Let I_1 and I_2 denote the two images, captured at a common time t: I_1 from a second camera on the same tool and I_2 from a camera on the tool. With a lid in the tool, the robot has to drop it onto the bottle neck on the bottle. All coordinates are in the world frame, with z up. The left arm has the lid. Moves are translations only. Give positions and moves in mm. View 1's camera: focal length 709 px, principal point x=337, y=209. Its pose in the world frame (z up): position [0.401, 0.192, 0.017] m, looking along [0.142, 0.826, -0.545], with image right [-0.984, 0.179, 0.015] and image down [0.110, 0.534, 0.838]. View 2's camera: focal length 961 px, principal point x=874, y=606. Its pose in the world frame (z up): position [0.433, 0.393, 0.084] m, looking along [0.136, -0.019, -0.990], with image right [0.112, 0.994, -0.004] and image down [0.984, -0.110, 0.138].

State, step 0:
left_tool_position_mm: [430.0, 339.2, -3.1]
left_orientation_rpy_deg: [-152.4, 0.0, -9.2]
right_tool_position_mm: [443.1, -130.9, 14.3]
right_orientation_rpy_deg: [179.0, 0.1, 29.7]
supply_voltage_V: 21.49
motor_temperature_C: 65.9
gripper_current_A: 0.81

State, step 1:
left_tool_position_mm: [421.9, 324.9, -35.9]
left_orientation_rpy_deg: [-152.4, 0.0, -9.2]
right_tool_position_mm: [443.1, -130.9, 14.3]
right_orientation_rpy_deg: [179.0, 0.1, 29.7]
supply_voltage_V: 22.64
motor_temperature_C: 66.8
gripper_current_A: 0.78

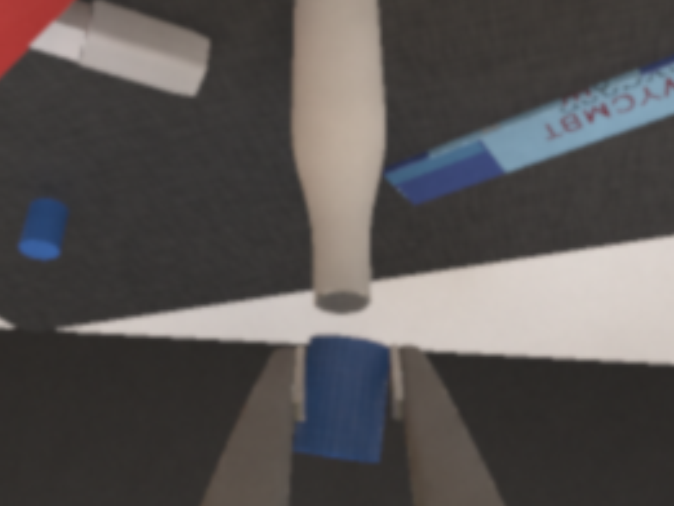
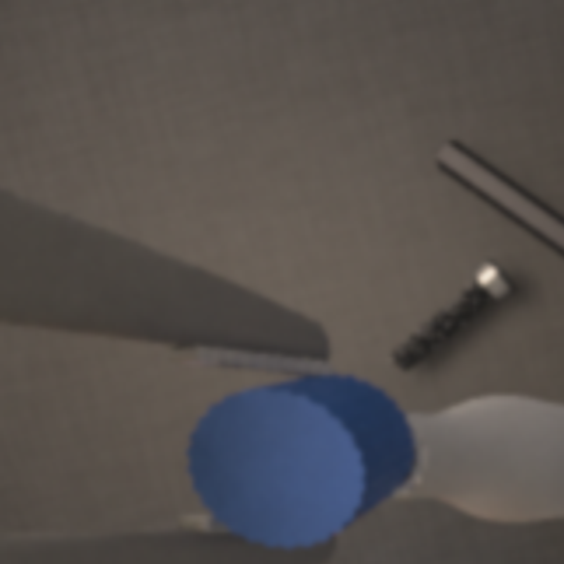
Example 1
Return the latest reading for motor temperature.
66.8 C
